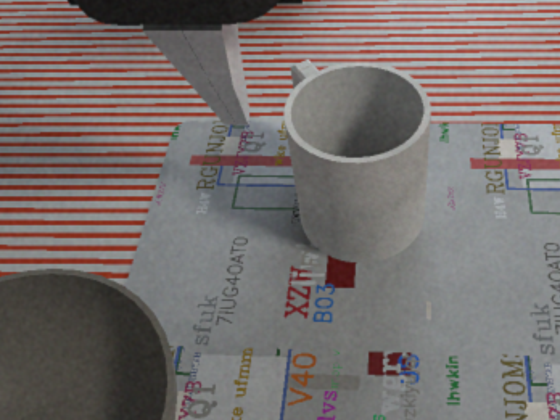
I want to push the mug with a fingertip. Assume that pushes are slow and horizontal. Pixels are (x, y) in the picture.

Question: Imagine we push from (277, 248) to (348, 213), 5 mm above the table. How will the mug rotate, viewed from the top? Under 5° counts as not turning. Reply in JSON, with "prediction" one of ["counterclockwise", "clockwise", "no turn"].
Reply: {"prediction": "counterclockwise"}
